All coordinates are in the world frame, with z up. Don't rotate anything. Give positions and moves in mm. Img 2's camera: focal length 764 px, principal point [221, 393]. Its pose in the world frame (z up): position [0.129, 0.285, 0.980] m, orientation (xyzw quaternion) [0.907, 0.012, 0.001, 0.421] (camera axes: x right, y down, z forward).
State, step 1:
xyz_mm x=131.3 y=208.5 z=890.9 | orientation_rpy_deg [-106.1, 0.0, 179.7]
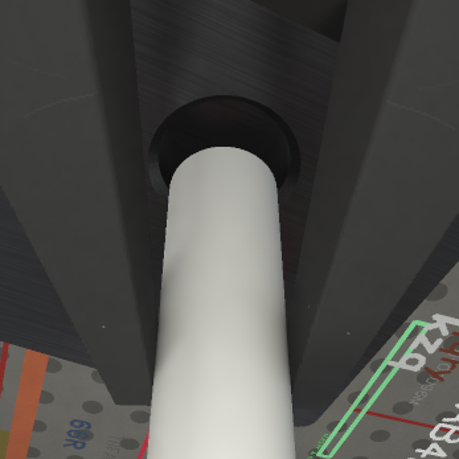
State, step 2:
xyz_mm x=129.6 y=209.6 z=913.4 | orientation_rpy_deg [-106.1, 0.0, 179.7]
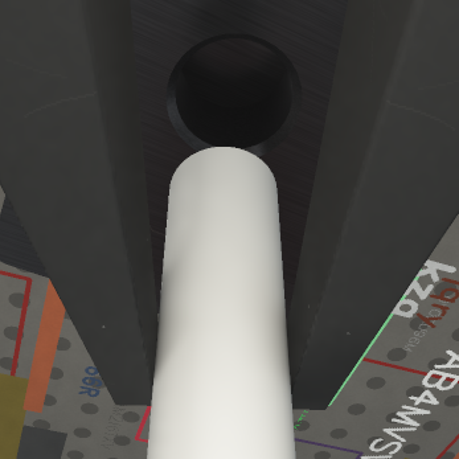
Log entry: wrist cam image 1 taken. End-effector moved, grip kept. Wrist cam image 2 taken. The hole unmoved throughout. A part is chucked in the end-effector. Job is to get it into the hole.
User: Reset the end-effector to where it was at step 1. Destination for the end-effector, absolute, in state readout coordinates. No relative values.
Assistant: x=131.3 y=208.5 z=890.9
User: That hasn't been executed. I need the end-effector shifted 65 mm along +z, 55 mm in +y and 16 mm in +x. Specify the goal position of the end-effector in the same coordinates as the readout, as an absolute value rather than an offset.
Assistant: x=145.6 y=264.6 z=978.4
